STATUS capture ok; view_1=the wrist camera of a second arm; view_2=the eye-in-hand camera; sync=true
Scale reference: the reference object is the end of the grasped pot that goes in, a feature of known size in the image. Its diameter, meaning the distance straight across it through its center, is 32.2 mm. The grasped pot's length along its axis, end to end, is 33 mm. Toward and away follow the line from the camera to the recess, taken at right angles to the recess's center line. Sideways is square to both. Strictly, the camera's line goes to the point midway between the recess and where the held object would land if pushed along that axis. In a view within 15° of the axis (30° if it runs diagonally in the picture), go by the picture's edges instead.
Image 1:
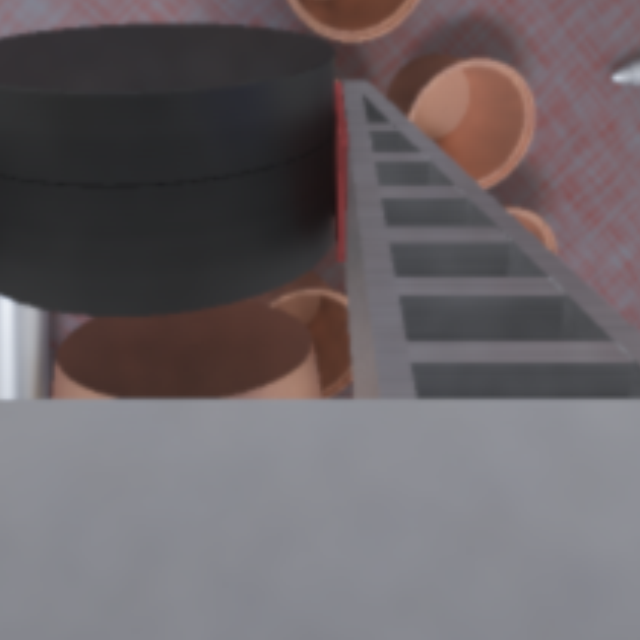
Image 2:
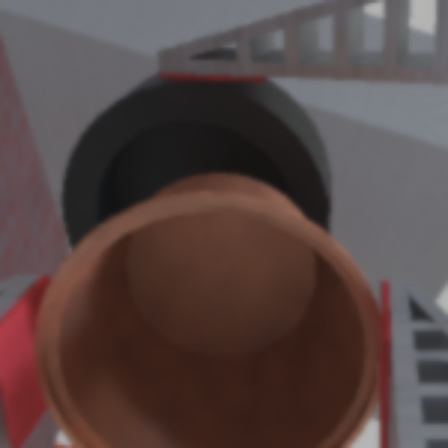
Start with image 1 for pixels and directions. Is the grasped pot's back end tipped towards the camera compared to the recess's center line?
yes

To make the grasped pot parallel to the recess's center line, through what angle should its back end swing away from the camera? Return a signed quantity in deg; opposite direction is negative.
6

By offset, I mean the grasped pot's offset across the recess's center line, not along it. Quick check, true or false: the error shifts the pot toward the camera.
True

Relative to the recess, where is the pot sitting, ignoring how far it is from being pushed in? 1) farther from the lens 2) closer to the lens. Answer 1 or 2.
2
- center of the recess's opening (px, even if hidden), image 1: (155, 232)
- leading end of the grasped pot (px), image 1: (187, 341)
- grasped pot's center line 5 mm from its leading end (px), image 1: (188, 378)
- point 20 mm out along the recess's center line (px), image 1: (163, 367)
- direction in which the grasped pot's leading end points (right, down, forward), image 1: [0.00, -0.98, -0.20]
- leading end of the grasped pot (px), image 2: (222, 271)
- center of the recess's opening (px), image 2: (197, 221)
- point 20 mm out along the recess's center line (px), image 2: (176, 261)
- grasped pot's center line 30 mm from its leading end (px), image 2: (216, 354)
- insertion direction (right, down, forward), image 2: [-0.02, -0.46, 0.89]
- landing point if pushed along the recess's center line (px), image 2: (232, 244)
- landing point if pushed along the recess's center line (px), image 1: (183, 250)

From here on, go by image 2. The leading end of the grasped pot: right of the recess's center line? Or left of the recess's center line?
right
